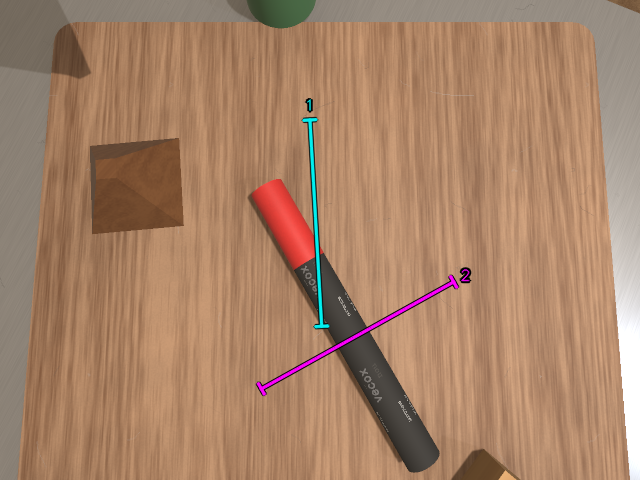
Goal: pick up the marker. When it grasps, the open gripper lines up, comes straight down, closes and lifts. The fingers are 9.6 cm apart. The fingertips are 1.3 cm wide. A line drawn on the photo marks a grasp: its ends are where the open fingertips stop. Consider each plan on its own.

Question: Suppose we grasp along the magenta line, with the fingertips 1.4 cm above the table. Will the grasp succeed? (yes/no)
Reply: no

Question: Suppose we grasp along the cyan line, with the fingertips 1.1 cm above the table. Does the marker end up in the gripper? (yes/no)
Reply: no
